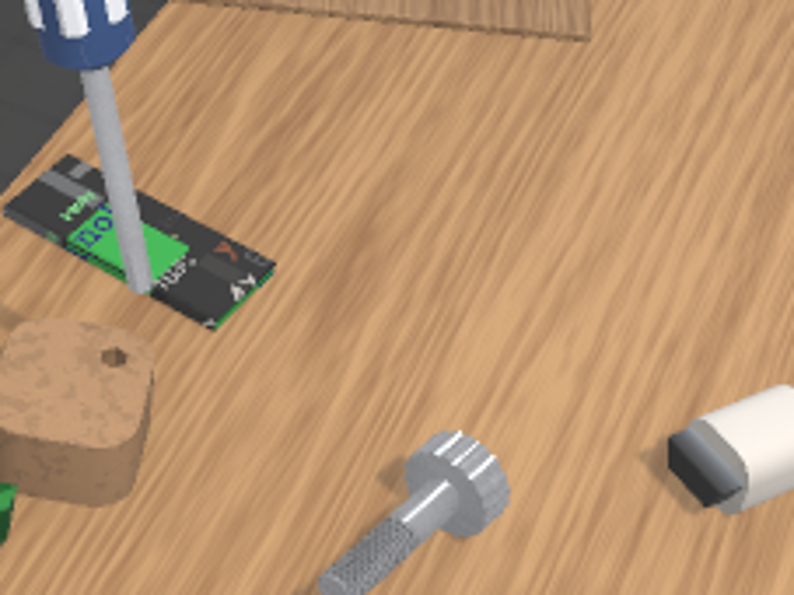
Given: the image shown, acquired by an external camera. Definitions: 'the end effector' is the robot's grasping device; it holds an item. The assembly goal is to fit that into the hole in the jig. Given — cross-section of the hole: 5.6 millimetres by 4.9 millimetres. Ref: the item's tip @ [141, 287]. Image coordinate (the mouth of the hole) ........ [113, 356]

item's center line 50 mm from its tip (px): [95, 73]
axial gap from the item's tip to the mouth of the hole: 20 mm
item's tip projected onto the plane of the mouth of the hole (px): [136, 360]
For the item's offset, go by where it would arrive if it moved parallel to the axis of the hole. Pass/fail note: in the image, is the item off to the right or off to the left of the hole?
Off to the right
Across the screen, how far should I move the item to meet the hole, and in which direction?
4 mm to the left
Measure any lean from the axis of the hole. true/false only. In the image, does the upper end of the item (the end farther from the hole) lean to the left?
true
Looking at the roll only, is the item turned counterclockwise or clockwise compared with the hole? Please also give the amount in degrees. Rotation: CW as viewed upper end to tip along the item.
Can't tell exactly from this view: somewhere between 8.0 deg clockwise and 37.0 deg counterclockwise. I'd look again from closer, or from another side.
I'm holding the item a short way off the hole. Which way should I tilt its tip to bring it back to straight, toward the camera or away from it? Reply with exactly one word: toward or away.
away
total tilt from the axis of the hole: 12.1 deg
